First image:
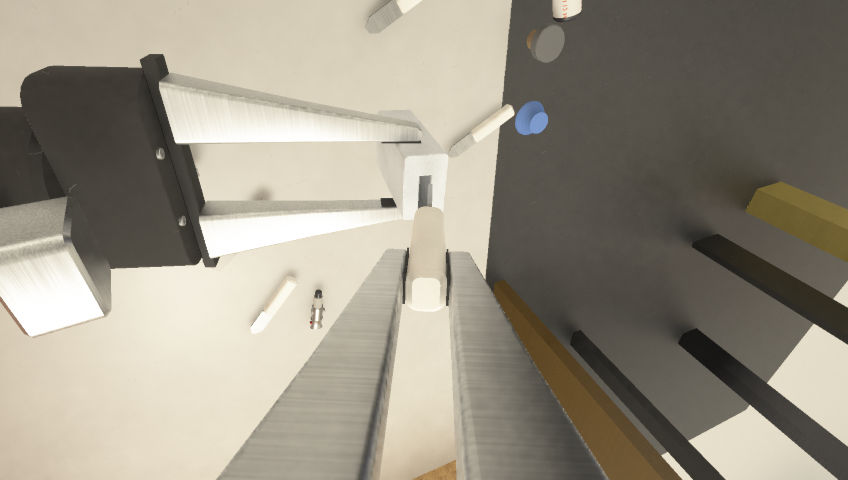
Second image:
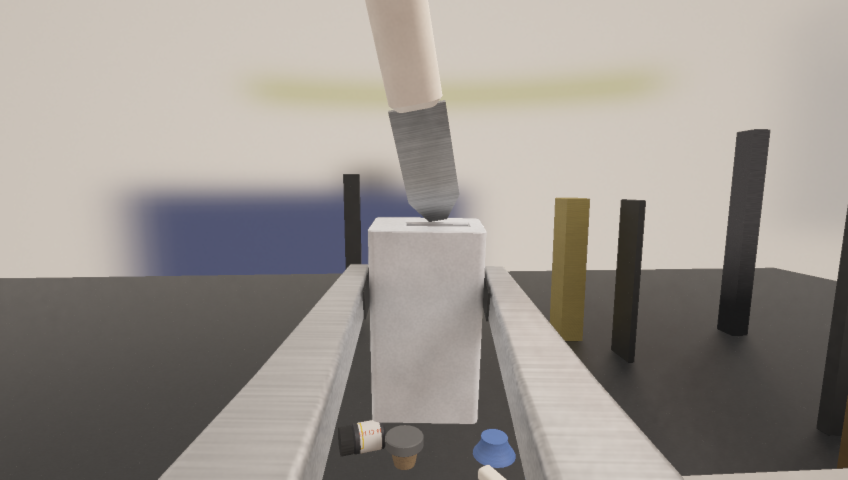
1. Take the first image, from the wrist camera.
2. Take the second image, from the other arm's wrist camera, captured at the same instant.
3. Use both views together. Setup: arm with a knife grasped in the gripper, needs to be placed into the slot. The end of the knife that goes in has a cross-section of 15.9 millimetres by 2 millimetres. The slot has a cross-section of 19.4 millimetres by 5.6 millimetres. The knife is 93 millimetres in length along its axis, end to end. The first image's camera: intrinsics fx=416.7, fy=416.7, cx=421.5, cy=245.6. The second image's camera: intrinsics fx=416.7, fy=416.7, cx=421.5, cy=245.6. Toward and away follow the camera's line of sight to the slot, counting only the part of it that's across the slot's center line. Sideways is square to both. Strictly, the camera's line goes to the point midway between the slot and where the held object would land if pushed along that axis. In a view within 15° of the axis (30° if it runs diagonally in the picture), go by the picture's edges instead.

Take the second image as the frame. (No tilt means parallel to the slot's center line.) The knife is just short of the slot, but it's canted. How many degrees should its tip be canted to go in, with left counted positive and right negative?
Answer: +10°

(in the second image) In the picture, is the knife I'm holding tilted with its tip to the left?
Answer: No

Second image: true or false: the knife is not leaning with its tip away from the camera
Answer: false

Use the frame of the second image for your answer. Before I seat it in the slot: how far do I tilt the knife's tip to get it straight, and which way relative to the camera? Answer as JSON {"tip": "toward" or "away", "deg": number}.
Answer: {"tip": "toward", "deg": 19}

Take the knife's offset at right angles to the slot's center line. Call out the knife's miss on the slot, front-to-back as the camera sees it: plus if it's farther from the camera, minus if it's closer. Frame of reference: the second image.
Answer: +3 mm

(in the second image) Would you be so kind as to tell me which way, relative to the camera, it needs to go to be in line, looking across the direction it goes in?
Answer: Toward the camera
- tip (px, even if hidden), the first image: x=430, y=194
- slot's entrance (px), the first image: x=424, y=194
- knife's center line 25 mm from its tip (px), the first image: x=429, y=212
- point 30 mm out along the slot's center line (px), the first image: x=444, y=226
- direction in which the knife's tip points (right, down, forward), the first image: [0.03, -0.42, 0.91]
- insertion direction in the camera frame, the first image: [-0.28, -0.57, 0.77]
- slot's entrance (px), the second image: x=437, y=224
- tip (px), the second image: x=437, y=219
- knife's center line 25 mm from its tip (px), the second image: x=423, y=145
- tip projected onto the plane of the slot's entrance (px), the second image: x=437, y=222
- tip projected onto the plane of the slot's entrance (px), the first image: x=429, y=194
